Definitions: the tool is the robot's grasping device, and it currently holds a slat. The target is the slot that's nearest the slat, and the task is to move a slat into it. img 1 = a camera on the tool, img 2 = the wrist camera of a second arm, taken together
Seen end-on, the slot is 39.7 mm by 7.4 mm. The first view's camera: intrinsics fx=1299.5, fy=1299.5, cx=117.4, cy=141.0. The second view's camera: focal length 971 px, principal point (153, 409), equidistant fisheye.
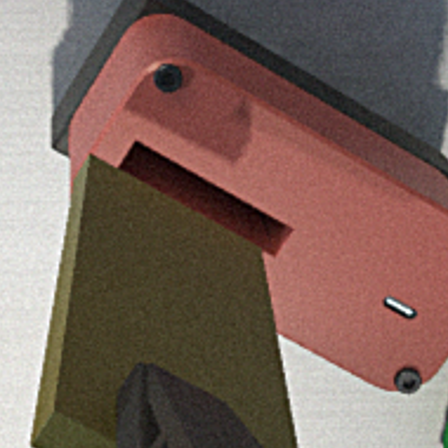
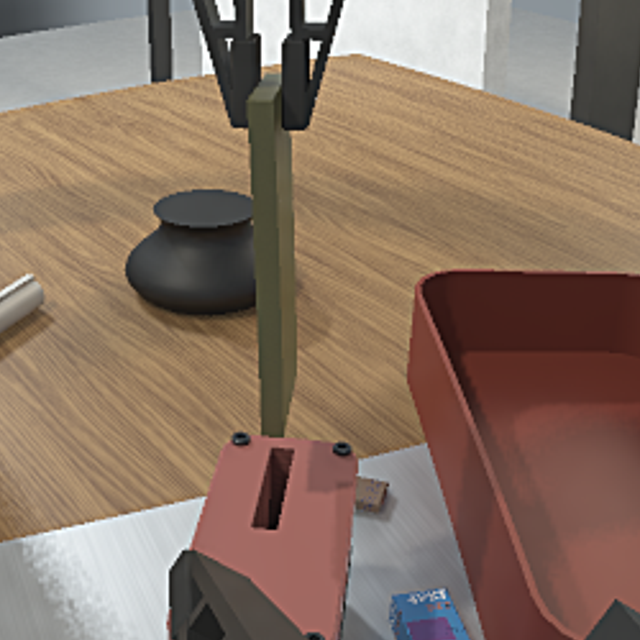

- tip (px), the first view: (168, 213)
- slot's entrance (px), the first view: (206, 199)
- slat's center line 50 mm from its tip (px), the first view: (170, 336)
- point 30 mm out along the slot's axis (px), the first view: (223, 256)
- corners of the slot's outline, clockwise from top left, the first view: (135, 140), (294, 229), (275, 257), (117, 169)
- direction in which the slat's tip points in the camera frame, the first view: [0.03, -0.33, 0.94]
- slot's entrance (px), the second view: (274, 486)
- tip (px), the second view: (280, 403)
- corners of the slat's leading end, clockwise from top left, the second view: (277, 372), (297, 373), (283, 438), (261, 437)
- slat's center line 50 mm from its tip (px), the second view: (275, 241)
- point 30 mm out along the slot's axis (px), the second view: (276, 400)
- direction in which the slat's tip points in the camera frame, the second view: [0.08, 0.87, 0.49]
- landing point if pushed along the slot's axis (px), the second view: (278, 463)
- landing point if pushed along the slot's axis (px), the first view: (160, 175)

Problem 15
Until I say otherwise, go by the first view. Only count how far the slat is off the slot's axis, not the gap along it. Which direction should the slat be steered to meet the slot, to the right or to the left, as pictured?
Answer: It should be steered to the right.

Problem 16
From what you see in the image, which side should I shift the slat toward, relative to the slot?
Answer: The right

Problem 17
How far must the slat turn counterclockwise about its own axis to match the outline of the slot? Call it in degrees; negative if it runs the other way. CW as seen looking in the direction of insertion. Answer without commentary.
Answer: -1

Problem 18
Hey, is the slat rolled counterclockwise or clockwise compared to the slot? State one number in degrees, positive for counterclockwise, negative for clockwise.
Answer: 1

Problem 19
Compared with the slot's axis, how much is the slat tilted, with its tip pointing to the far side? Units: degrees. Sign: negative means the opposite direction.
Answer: 0

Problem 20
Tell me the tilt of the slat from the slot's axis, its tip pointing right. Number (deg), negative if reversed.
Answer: 4

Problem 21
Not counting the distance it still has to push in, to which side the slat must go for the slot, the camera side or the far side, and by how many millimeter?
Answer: To the far side, 8 mm.

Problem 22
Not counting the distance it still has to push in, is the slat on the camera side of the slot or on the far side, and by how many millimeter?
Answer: On the camera side, 8 mm.

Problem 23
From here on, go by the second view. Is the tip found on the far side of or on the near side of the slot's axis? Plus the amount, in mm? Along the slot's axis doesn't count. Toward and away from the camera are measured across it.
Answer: far side, 11 mm

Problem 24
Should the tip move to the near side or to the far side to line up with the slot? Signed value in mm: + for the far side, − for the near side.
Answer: -11
